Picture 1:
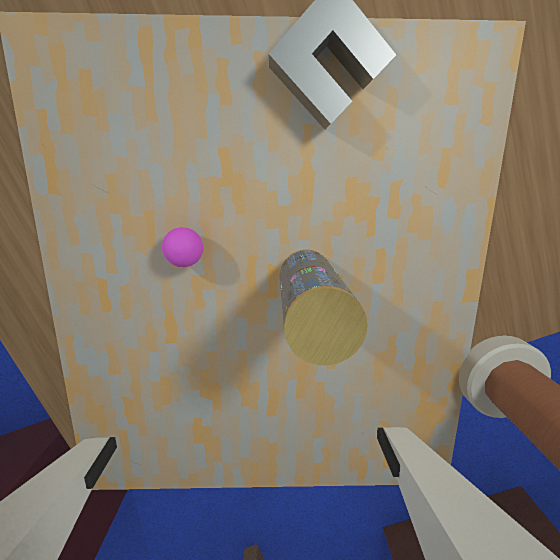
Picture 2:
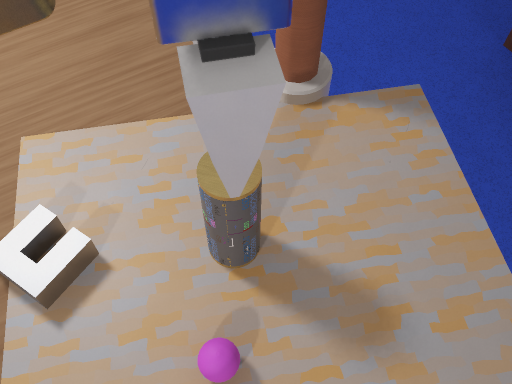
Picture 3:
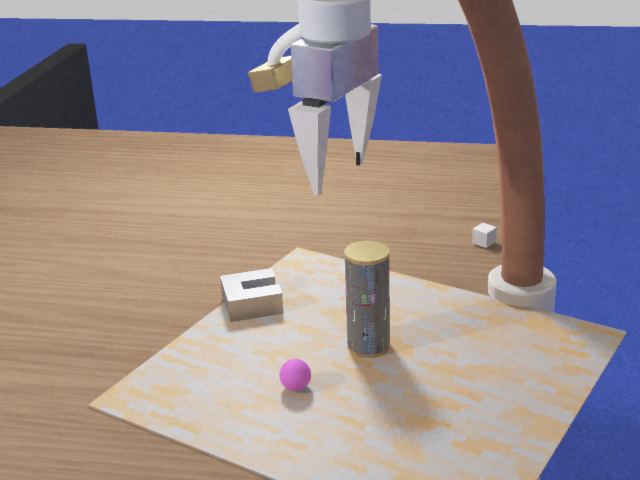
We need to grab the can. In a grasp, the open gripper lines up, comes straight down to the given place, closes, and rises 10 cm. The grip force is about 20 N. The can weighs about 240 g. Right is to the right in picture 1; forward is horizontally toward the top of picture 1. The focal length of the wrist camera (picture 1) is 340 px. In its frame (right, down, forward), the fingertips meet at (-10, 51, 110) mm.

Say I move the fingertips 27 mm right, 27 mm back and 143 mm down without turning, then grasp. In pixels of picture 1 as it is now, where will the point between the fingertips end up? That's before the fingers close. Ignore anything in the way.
(297, 331)

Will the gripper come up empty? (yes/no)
yes

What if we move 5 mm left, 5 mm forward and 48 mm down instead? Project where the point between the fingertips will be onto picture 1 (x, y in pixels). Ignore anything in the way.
(243, 352)

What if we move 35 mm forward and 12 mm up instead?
(241, 356)

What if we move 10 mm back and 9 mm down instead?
(250, 442)

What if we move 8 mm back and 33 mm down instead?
(253, 397)
